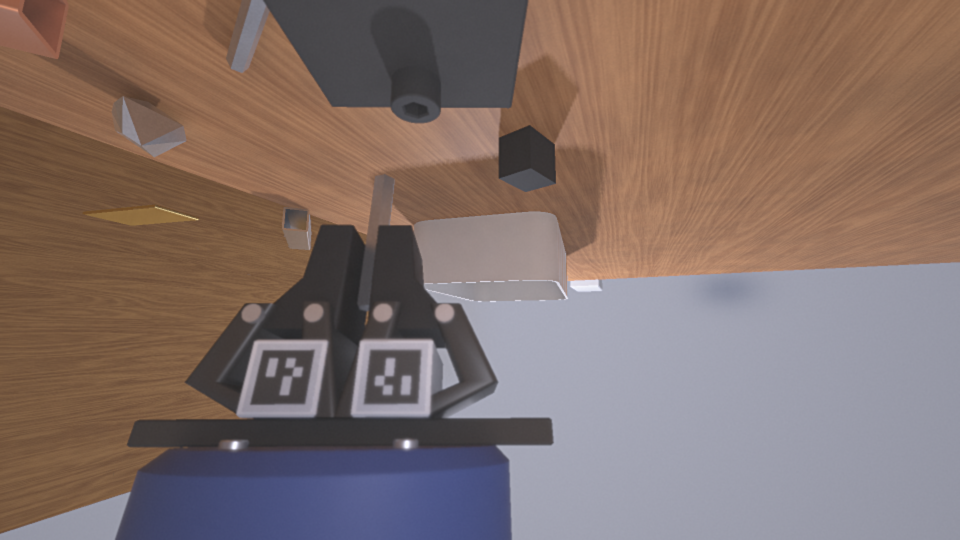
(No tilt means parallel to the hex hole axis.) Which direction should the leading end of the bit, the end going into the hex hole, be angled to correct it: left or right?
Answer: left

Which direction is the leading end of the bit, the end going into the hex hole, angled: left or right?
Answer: right

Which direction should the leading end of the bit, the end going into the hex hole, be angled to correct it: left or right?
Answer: left

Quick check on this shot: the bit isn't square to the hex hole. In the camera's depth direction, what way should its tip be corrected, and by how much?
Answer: Toward the camera, 15°

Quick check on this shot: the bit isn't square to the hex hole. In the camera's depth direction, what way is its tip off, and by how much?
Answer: Away from the camera, 15°

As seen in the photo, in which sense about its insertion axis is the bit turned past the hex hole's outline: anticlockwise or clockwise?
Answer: clockwise

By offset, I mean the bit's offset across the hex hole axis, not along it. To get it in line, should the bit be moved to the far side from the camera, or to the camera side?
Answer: To the camera side, 12.2 mm.

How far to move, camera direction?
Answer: 12.2 mm toward the camera.

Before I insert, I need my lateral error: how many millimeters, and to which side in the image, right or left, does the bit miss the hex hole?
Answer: 9.2 mm, left
